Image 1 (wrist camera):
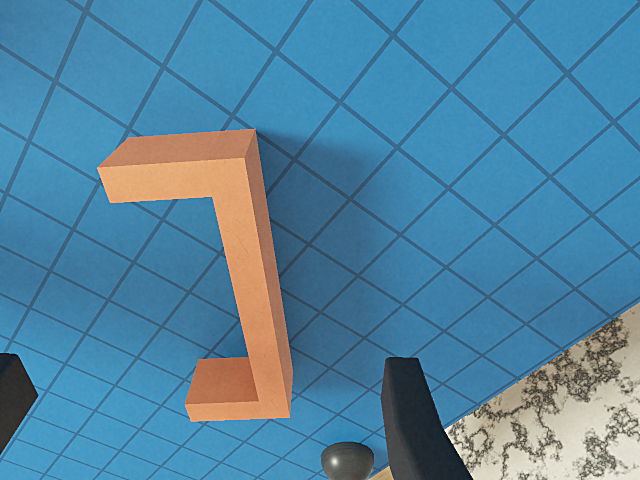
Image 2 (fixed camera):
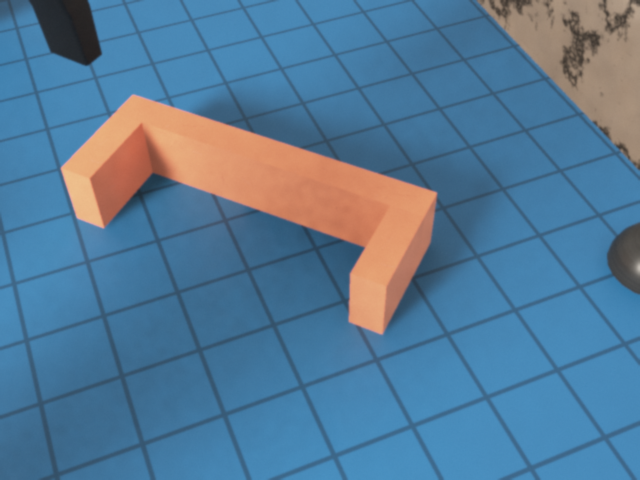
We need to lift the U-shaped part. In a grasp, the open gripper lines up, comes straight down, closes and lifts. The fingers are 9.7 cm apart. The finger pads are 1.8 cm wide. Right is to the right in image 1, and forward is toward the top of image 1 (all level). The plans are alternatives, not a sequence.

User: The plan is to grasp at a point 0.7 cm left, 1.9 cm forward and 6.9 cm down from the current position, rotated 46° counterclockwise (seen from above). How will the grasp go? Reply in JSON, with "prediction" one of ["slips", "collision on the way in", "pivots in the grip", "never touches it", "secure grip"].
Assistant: {"prediction": "never touches it"}

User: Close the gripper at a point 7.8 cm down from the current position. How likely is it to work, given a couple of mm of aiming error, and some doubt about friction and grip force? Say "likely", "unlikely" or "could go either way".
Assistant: likely

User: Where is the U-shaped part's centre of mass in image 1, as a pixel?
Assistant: (240, 293)

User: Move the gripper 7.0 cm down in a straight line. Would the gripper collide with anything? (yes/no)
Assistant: no

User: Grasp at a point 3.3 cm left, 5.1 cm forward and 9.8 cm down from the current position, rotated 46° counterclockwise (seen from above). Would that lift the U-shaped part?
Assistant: No

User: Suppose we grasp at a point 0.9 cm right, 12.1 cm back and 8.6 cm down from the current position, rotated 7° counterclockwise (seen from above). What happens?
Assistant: A finger hits the U-shaped part on the way in.

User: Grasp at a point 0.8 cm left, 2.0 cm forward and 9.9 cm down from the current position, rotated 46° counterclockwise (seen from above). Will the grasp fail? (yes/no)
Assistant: no

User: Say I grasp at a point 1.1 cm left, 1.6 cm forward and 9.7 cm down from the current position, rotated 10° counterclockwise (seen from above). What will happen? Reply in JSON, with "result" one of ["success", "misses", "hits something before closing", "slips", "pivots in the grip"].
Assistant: {"result": "success"}

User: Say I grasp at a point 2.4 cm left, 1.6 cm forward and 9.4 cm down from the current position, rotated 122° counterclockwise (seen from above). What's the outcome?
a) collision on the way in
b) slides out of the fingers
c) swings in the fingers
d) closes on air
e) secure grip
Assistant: a

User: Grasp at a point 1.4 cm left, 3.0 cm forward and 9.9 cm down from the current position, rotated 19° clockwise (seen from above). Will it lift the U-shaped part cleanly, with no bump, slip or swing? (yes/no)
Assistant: no
